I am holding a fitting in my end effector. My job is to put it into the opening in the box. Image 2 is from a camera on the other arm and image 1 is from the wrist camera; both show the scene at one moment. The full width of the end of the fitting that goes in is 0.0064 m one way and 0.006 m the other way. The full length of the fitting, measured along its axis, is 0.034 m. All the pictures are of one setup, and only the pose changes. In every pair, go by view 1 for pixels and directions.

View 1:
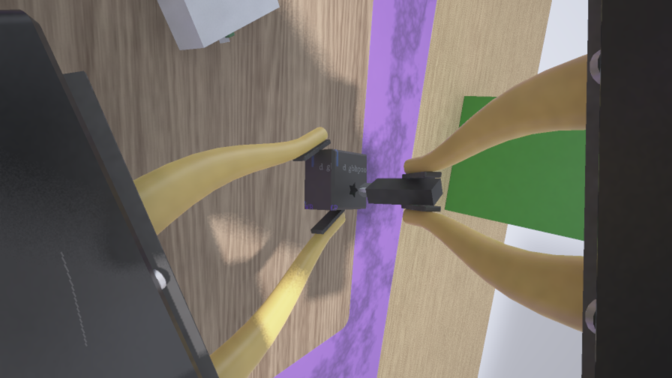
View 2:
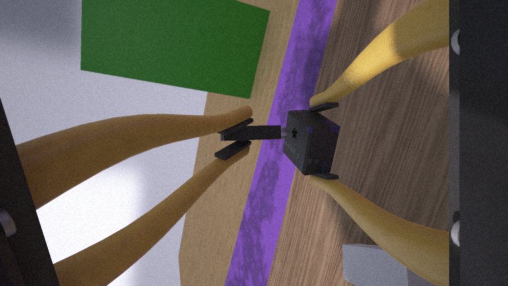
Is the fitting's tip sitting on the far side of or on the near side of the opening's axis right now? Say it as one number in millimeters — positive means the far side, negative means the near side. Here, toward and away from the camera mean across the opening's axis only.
1.8
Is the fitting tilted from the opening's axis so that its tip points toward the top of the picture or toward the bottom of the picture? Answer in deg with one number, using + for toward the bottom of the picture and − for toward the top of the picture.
-1
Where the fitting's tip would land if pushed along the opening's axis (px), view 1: x=355, y=190

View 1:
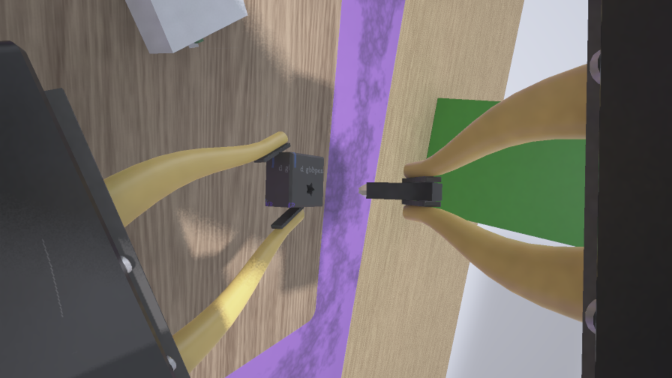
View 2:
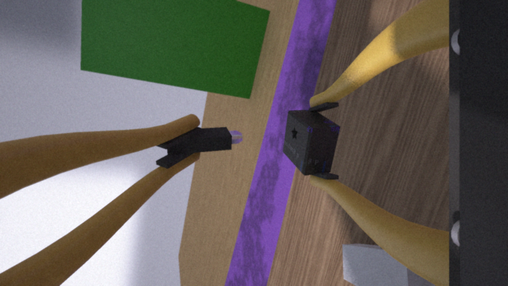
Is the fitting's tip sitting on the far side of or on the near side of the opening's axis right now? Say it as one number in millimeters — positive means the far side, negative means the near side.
0.0
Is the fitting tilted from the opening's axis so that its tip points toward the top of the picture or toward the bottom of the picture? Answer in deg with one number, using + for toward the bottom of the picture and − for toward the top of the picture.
0
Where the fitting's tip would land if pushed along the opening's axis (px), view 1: x=310, y=189

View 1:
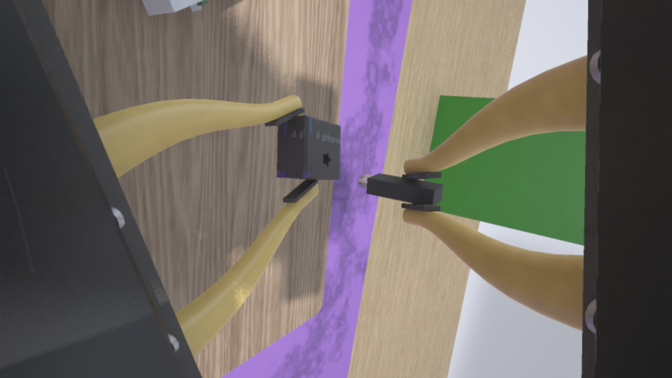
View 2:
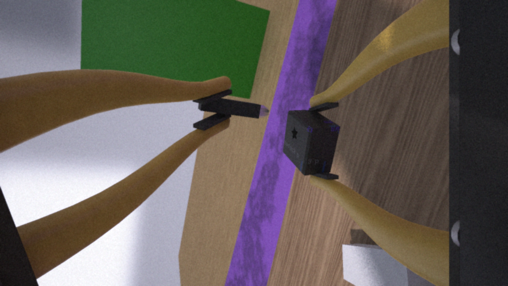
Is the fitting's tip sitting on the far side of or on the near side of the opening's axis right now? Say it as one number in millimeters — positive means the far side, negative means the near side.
7.6
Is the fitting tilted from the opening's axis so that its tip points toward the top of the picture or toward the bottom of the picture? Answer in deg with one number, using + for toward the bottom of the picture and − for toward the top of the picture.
-9
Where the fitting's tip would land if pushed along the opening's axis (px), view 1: x=336, y=180

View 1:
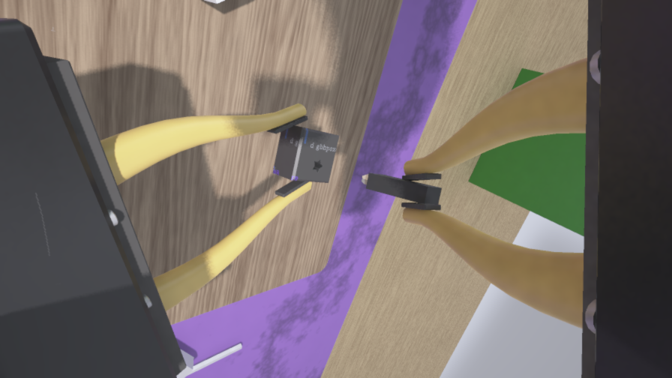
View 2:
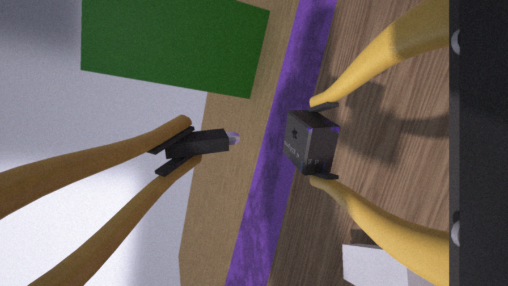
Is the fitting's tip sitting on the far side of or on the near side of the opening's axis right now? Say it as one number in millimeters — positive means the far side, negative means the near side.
1.2
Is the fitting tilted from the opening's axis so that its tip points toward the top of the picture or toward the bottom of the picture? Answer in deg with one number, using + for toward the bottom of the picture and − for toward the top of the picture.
3
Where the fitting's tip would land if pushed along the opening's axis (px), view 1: x=320, y=164

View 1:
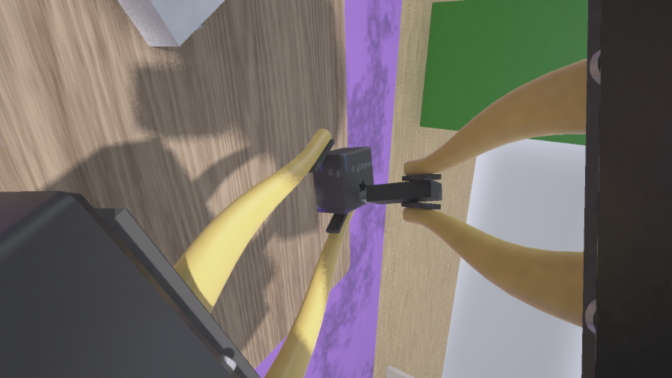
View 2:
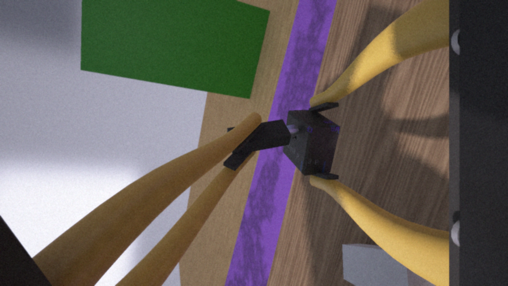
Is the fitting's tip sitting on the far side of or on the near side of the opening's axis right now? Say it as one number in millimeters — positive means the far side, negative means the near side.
-2.2
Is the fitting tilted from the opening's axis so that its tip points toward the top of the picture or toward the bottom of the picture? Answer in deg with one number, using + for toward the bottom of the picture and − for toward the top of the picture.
6
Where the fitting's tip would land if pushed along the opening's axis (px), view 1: x=359, y=196

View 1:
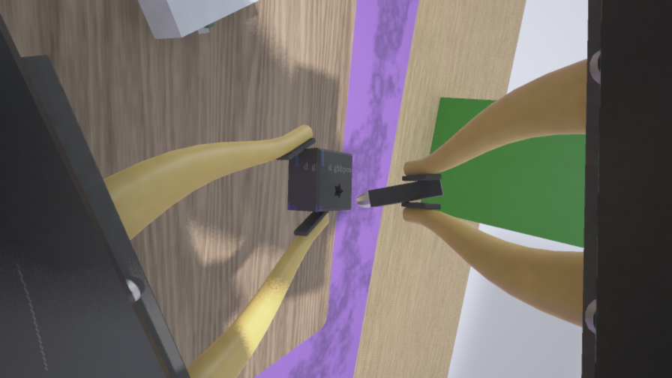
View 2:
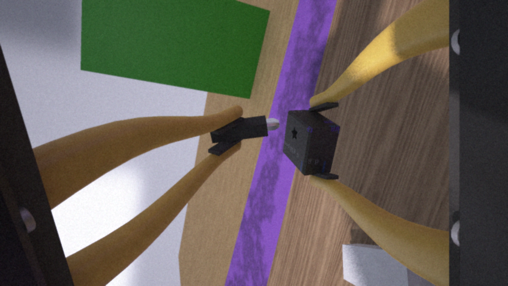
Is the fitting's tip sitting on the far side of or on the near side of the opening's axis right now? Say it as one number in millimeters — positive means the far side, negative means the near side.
3.7
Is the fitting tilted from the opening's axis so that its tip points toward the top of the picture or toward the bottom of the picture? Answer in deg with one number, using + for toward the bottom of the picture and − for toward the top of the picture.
12
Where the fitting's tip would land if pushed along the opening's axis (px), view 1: x=343, y=201
